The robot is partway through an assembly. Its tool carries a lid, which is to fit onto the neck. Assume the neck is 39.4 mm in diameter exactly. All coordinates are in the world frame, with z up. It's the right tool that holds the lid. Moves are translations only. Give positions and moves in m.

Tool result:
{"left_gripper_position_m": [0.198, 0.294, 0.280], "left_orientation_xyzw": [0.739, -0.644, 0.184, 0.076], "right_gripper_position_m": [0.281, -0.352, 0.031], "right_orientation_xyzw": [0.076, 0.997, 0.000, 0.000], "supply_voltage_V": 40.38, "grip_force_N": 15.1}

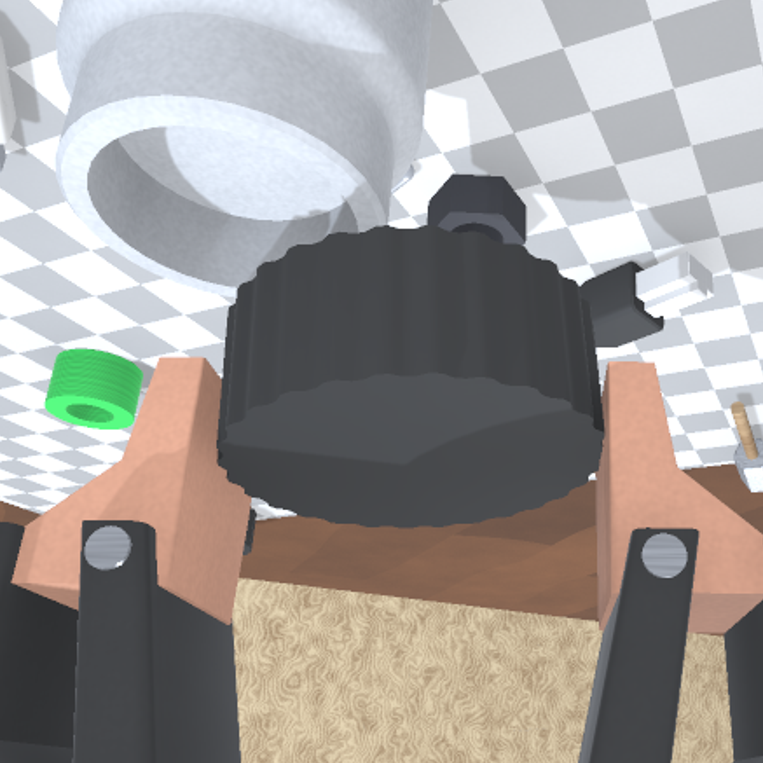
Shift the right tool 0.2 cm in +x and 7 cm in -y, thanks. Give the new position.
[0.283, -0.422, 0.031]
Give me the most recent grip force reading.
15.1 N
